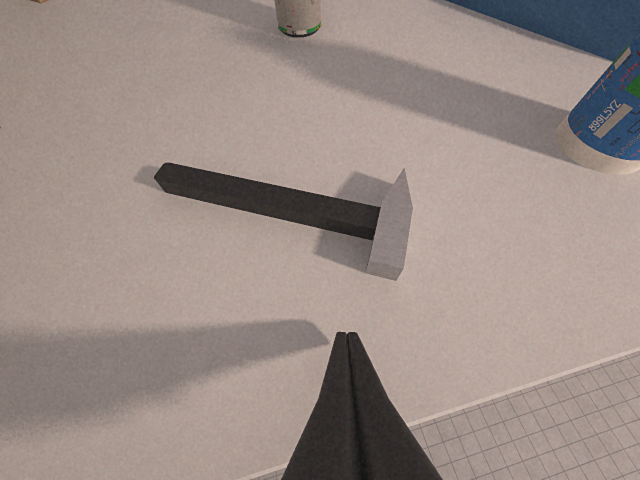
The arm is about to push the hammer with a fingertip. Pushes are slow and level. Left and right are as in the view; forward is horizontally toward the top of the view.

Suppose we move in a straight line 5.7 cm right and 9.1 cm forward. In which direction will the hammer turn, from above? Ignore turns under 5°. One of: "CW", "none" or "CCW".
CCW

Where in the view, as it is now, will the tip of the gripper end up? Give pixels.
(421, 203)

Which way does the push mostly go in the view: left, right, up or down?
up

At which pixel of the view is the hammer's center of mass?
(374, 224)

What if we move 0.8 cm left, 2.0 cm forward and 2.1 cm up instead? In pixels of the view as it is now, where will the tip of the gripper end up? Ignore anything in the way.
(330, 291)

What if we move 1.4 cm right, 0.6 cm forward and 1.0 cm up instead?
(374, 324)

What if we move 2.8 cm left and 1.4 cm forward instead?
(296, 315)
